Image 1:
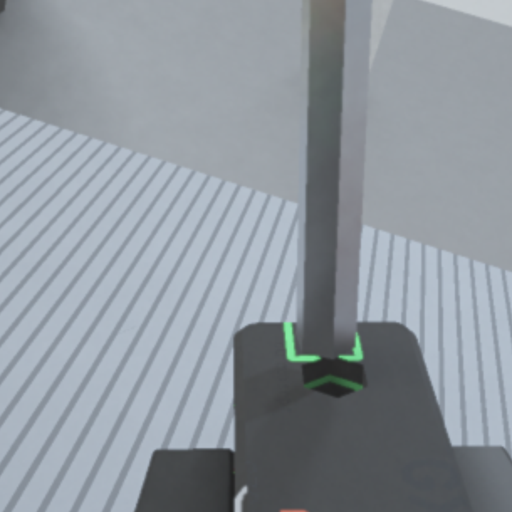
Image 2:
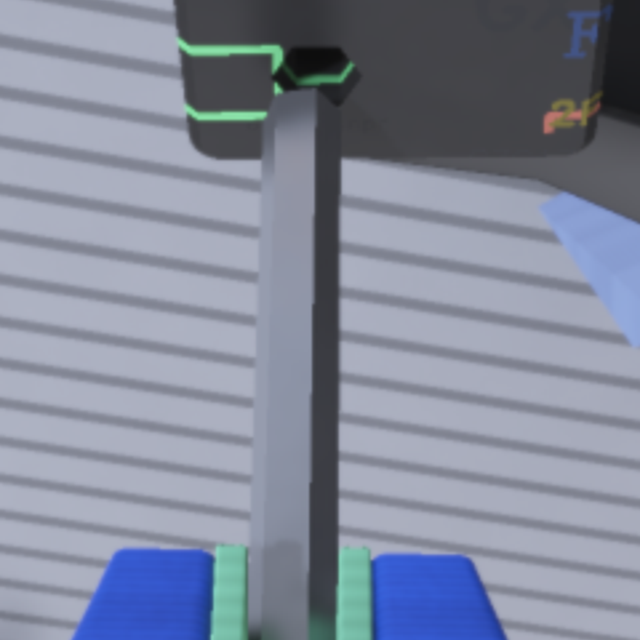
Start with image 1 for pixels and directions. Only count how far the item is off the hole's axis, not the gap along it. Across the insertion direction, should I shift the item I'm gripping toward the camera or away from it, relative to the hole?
I should shift it toward the camera.

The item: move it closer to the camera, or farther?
Closer

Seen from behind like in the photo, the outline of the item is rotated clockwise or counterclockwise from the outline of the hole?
counterclockwise

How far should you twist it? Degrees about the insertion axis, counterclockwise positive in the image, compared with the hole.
-8

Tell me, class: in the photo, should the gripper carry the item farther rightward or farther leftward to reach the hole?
It should carry it farther rightward.

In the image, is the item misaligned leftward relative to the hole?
Yes

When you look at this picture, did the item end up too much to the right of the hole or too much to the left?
left
